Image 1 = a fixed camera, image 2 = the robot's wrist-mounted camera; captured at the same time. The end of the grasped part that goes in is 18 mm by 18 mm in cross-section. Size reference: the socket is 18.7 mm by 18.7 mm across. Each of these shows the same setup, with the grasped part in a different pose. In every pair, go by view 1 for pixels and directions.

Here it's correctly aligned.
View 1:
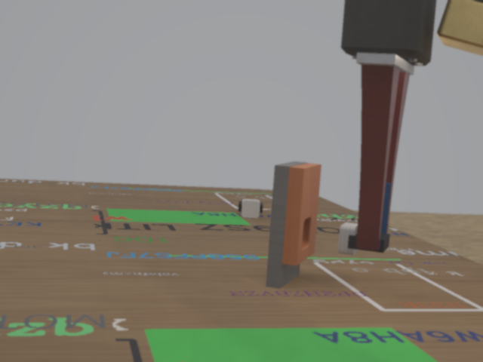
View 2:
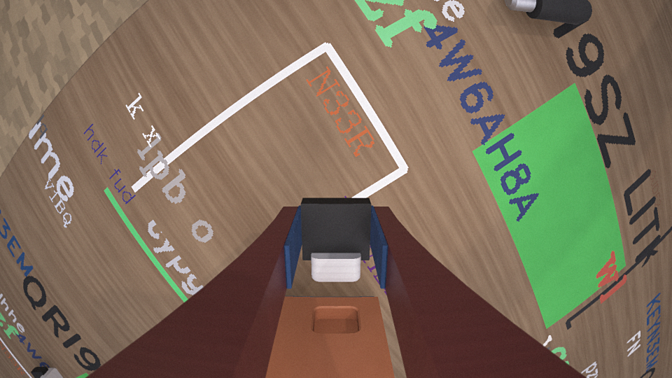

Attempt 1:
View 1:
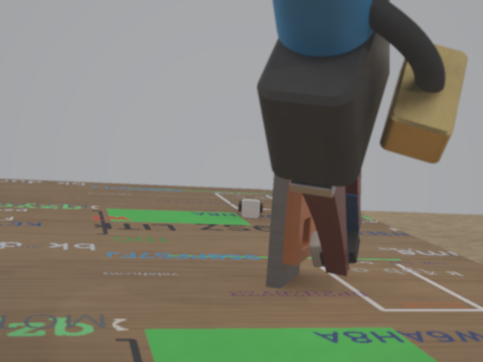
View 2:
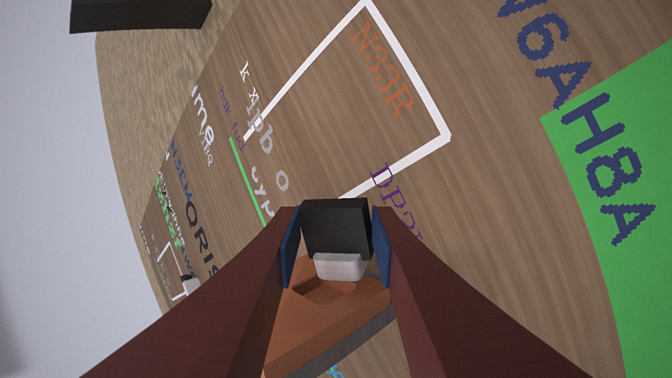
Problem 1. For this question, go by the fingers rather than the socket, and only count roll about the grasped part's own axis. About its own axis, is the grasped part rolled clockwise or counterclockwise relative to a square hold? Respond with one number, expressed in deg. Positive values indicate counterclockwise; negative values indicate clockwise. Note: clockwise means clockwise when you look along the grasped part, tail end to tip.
-18

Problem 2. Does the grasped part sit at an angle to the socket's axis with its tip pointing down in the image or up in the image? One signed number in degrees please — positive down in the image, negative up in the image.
+11
